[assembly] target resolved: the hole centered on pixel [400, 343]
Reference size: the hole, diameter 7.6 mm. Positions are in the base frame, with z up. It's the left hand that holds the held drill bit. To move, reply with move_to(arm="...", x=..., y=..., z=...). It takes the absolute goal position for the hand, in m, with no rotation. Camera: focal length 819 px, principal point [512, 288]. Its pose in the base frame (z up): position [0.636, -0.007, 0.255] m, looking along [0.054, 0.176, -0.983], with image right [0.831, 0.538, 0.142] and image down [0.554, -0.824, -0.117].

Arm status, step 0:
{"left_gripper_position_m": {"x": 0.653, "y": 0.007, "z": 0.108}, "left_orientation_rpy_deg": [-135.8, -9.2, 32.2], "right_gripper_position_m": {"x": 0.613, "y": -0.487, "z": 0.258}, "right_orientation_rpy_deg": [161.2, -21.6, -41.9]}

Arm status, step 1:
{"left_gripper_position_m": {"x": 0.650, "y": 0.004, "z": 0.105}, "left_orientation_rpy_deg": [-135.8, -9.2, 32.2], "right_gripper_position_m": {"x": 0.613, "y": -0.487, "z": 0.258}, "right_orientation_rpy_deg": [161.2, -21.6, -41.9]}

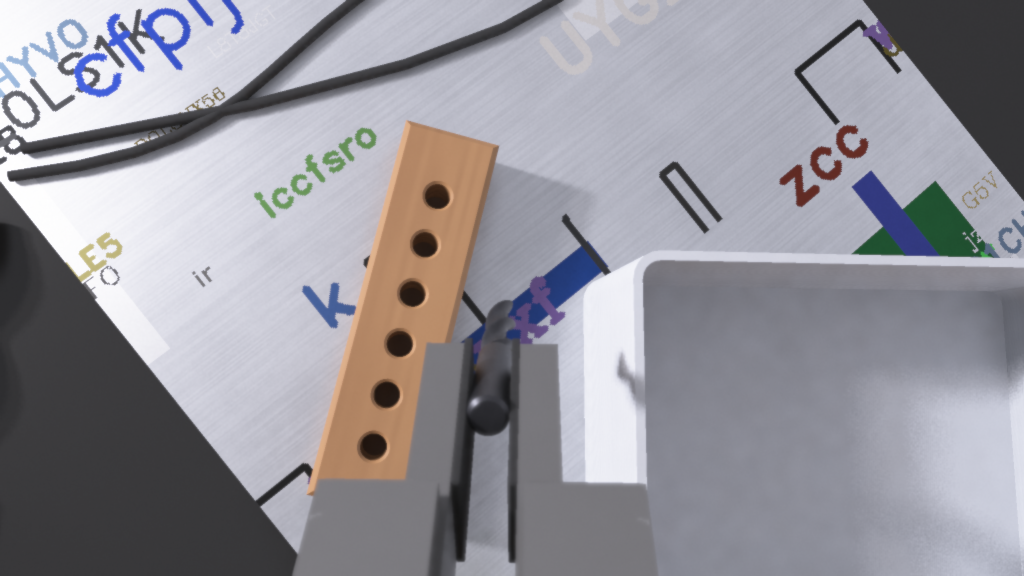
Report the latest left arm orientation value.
[-135.8, -9.2, 32.2]
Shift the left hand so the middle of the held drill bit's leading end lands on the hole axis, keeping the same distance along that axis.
move_to(arm="left", x=0.633, y=-0.014, z=0.105)
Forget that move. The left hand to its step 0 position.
move_to(arm="left", x=0.653, y=0.007, z=0.108)
